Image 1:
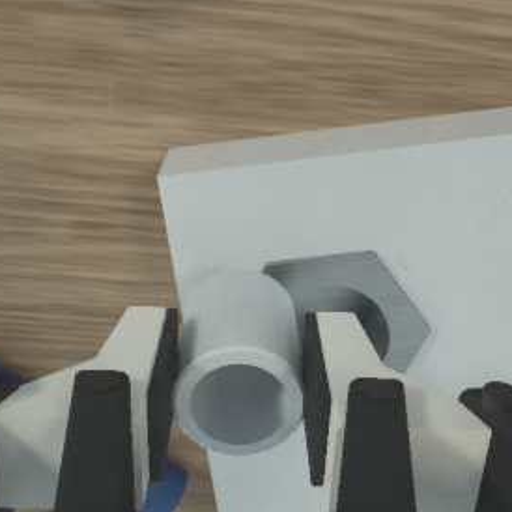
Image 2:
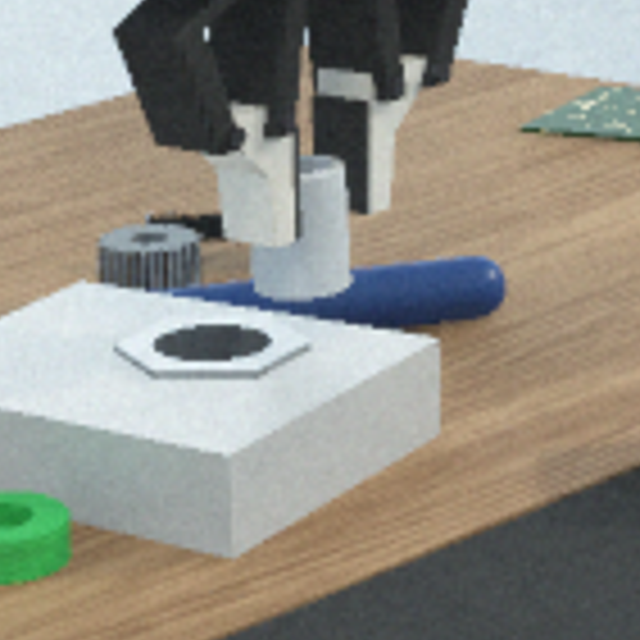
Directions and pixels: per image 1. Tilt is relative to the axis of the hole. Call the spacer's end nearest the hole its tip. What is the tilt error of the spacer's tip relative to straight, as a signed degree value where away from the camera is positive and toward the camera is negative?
-2°
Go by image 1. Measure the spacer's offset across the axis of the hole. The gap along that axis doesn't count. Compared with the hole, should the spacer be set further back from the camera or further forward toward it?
Further back
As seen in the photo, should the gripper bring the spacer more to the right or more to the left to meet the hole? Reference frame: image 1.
It should bring it more to the right.
